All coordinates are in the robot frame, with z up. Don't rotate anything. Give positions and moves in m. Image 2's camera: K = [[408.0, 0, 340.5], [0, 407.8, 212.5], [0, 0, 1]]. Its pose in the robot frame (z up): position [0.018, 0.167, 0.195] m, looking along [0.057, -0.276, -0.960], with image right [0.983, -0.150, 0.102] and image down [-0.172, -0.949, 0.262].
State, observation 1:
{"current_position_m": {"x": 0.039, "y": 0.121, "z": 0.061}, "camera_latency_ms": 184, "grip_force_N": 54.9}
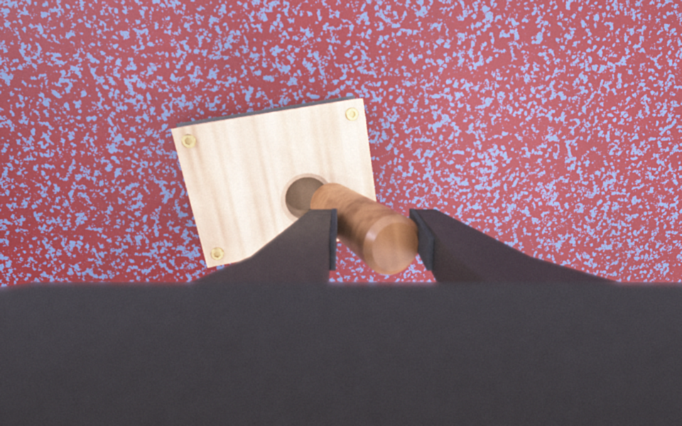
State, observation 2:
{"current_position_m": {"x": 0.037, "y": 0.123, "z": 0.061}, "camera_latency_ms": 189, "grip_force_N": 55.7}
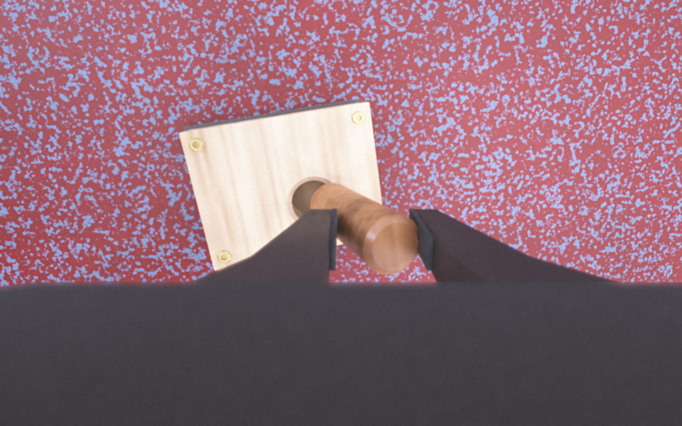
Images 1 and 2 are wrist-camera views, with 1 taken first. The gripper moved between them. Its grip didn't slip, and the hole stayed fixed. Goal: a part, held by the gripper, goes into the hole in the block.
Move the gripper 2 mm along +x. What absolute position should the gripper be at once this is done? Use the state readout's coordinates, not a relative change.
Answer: {"x": 0.039, "y": 0.123, "z": 0.061}
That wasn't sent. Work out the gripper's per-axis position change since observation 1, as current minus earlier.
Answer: {"x": -0.002, "y": 0.002, "z": 0.000}
